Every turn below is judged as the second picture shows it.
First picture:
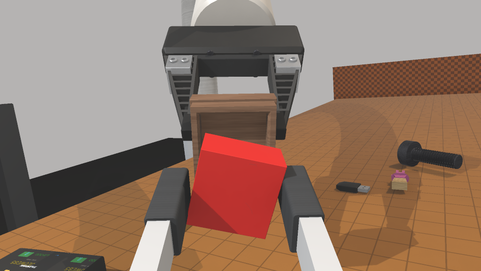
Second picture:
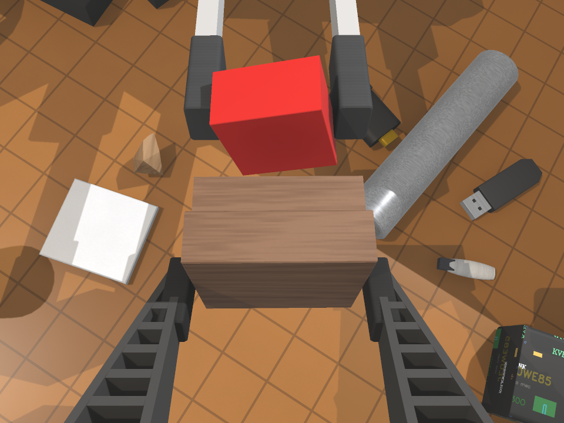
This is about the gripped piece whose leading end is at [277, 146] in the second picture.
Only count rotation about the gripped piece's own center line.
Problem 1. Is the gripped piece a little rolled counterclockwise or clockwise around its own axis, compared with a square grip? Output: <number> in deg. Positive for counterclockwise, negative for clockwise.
13.7

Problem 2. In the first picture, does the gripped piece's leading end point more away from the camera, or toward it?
Away

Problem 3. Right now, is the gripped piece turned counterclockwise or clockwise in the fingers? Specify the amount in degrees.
13.7° counterclockwise
